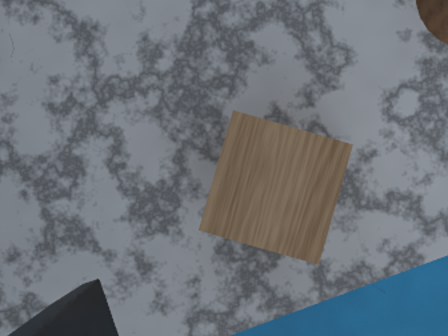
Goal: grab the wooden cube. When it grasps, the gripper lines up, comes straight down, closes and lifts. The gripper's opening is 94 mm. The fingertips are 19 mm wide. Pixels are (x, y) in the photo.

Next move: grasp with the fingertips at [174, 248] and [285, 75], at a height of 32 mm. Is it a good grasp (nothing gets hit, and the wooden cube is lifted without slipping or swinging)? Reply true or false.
true
